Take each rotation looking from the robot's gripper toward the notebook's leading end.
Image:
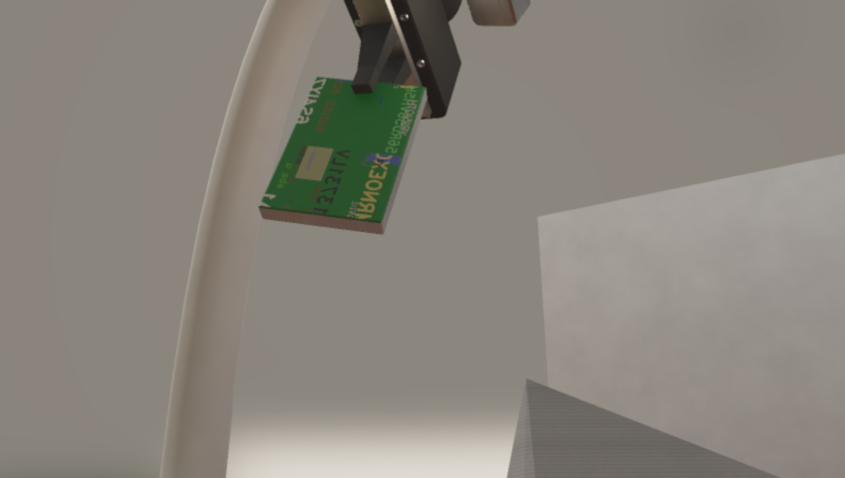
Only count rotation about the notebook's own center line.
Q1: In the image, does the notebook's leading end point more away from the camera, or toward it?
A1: toward
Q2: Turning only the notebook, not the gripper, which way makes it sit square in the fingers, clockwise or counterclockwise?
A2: clockwise
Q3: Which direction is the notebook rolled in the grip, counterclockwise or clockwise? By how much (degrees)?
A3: counterclockwise, 13 degrees
